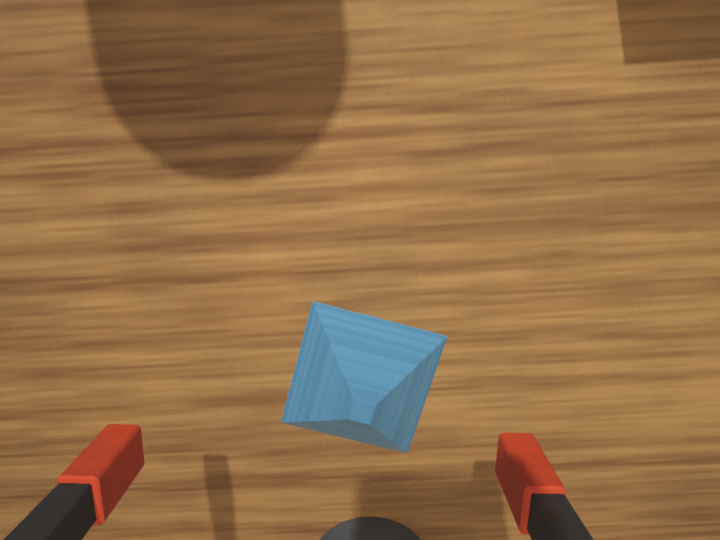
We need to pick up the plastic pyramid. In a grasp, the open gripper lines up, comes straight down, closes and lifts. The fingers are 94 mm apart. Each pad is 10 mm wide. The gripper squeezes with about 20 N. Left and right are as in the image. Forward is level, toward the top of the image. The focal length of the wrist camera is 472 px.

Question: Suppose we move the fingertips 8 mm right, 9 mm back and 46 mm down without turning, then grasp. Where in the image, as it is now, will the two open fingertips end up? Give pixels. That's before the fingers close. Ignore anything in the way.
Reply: (223, 392) and (481, 398)

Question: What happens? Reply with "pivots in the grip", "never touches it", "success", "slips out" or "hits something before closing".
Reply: slips out

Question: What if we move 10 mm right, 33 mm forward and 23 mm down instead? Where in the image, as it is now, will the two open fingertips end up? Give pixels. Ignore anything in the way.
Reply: (199, 302) and (517, 308)

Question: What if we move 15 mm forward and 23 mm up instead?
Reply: (86, 448) and (530, 458)
